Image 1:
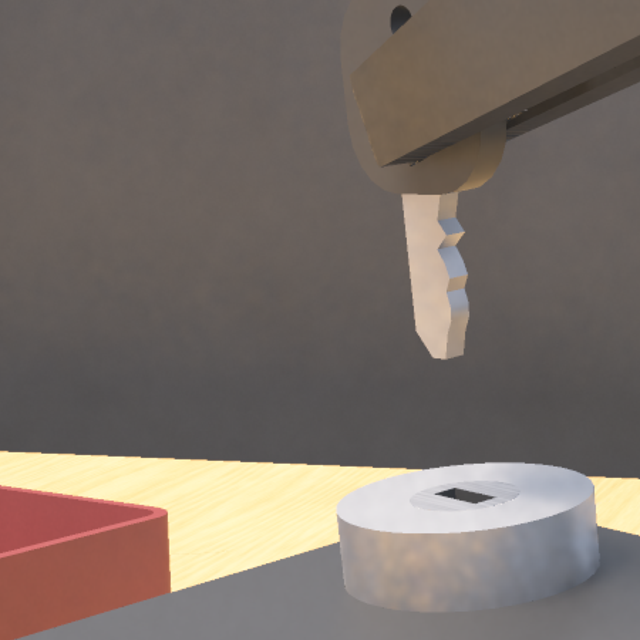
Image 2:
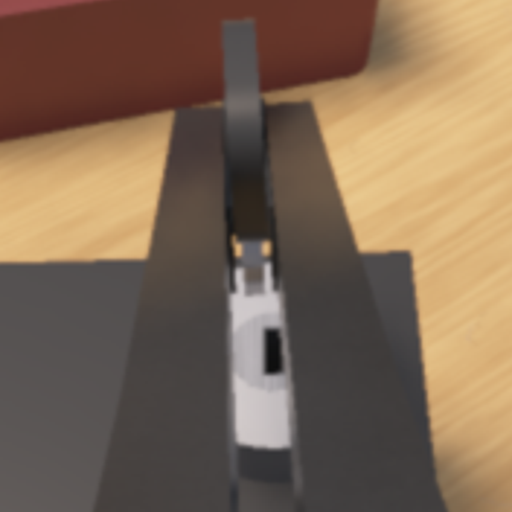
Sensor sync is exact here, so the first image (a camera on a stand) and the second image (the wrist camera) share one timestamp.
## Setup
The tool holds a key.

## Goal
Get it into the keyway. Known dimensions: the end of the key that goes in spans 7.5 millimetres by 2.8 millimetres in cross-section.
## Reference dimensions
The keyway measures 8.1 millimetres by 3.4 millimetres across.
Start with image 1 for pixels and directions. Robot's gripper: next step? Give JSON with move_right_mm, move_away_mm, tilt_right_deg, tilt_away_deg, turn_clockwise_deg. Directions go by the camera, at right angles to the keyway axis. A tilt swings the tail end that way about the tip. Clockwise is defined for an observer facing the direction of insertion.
{"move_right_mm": 0.4, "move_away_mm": 3.2, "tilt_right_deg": 0, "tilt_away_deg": 0, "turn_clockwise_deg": 2}
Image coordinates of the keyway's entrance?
(464, 496)
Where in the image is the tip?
(448, 356)
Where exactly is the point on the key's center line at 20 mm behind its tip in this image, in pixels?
(430, 183)
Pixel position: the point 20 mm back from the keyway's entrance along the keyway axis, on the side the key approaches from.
(449, 333)
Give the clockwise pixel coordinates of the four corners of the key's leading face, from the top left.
(433, 357), (450, 353), (463, 354), (445, 359)
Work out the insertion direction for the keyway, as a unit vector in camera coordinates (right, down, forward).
[0.09, 0.95, 0.28]
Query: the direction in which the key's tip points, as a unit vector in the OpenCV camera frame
[0.10, 0.96, 0.28]
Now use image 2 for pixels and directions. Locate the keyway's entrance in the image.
(274, 350)
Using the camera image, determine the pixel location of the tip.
(254, 289)
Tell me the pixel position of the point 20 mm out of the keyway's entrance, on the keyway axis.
(271, 265)
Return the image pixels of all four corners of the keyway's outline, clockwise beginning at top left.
(262, 327), (286, 326), (287, 374), (263, 375)
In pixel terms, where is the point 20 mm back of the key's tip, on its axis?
(248, 190)
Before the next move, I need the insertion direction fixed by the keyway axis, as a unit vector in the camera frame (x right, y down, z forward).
[0.04, 0.69, 0.72]
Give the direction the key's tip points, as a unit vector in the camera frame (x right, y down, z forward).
[0.05, 0.70, 0.71]
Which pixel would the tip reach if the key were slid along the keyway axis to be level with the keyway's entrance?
(259, 364)
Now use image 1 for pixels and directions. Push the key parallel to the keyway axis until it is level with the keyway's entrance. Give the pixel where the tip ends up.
(461, 503)
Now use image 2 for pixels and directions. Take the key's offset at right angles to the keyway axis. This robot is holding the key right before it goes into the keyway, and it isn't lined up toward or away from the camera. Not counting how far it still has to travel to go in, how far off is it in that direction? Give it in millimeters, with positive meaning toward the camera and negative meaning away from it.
+2.2 mm
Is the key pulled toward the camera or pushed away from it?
pulled
